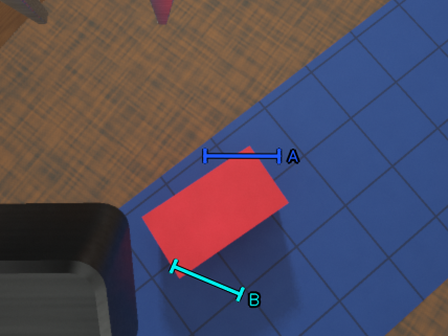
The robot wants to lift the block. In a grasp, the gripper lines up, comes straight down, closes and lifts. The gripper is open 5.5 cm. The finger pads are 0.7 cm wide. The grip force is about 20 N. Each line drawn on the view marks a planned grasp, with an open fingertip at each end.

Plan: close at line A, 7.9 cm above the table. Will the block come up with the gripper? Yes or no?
No
